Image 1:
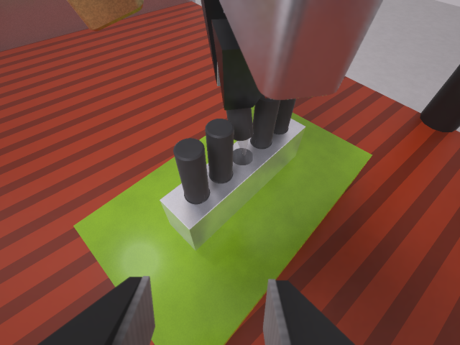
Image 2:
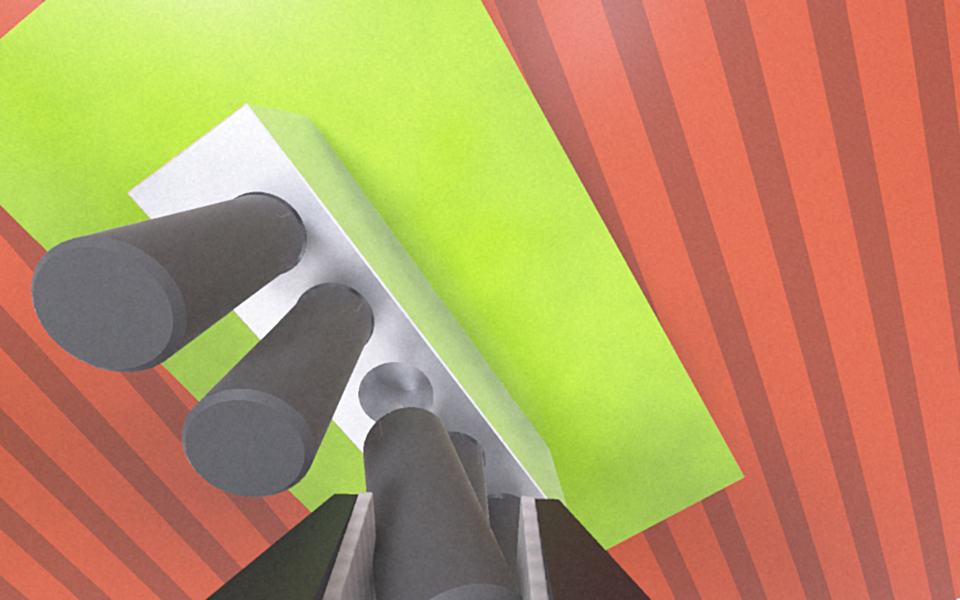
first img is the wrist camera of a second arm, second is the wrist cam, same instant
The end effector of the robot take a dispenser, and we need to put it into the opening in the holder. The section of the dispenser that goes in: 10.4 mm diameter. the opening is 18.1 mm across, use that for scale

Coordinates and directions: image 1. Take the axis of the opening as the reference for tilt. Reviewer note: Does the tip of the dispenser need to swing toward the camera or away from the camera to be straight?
The tip needs to swing 11.3° away from the camera.
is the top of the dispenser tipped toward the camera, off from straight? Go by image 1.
no
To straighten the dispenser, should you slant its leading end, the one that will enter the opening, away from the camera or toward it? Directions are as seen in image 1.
away
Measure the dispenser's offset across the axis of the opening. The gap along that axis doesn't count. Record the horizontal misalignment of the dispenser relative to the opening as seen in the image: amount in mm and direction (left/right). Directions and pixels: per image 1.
1.7 mm right
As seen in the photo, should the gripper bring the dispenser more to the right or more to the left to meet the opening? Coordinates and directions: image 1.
It should bring it more to the left.
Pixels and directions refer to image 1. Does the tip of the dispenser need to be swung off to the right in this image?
No.
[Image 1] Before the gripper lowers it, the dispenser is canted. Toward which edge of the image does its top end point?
Left
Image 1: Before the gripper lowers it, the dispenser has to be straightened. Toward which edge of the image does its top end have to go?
Right
